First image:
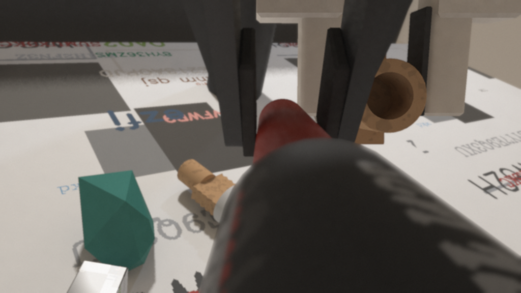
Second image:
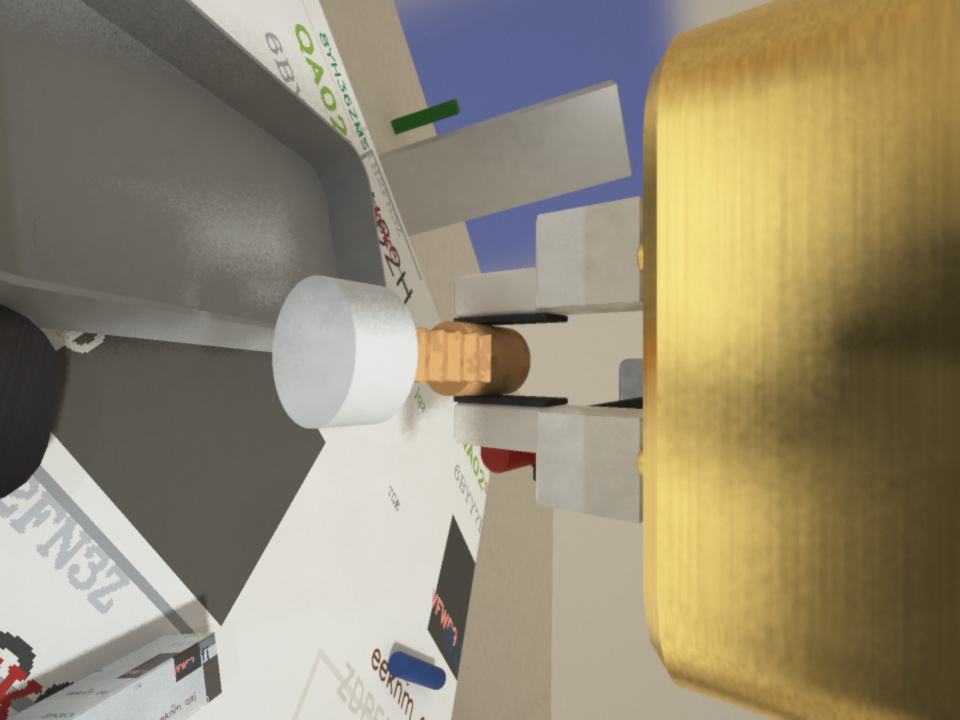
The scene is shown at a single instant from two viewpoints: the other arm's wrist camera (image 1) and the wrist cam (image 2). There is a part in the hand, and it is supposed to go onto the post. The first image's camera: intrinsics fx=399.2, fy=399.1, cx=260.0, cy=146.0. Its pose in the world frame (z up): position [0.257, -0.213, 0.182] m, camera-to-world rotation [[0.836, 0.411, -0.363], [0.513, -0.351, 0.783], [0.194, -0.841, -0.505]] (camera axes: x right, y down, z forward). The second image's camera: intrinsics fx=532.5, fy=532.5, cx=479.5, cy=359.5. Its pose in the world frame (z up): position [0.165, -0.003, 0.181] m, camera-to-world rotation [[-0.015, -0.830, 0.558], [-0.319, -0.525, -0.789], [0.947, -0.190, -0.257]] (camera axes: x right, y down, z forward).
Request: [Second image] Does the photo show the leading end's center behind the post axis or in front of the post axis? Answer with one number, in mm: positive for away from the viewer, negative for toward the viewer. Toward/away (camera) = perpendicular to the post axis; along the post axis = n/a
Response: -9.0

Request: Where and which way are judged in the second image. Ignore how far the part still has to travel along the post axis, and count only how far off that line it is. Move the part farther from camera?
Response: Yes

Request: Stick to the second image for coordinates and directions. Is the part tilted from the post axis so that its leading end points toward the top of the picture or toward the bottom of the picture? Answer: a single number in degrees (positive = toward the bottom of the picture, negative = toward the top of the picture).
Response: +1
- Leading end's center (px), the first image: (389, 95)
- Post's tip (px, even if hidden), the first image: (282, 122)
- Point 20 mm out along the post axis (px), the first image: (279, 113)
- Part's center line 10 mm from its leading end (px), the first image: (378, 97)
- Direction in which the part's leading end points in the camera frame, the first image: [-0.02, 0.09, -1.00]
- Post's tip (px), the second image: (494, 453)
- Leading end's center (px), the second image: (504, 361)
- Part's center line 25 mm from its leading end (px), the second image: (436, 357)
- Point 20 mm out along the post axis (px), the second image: (449, 463)
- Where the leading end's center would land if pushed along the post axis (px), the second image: (513, 361)
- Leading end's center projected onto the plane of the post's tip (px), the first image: (396, 97)

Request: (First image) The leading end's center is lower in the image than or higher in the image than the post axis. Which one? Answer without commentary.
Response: Higher

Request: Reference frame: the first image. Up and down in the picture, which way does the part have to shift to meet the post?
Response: Down
